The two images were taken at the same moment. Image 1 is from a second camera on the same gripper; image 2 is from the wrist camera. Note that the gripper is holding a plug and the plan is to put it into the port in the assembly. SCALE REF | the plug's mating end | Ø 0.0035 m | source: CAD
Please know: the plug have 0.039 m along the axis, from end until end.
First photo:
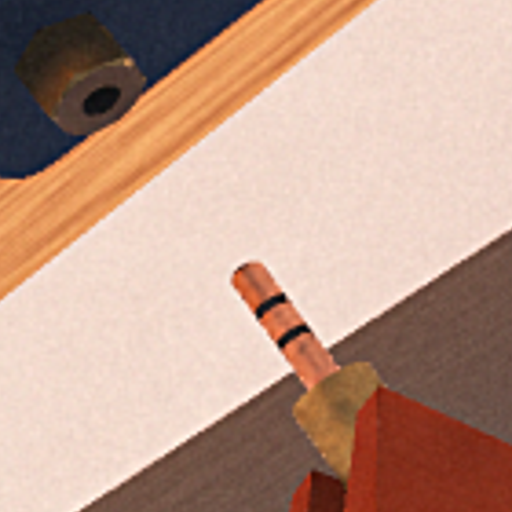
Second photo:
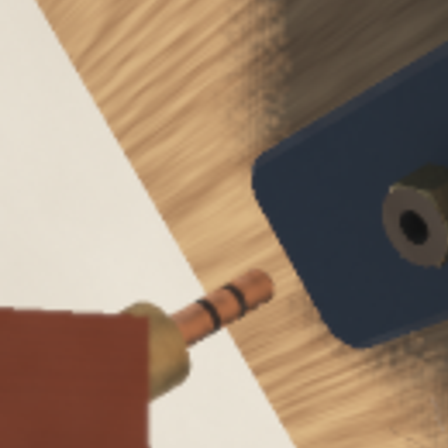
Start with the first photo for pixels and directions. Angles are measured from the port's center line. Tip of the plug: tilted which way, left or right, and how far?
2° to the right
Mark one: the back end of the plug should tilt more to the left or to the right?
right
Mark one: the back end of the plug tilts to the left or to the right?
left
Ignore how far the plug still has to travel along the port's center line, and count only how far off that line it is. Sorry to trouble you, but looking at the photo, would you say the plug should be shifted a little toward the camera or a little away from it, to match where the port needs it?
toward
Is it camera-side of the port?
No.
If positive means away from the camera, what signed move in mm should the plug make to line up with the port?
-3.1 mm
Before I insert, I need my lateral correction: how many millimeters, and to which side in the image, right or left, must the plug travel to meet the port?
0.8 mm, left
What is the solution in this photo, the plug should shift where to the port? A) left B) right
A
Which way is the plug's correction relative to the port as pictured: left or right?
Left
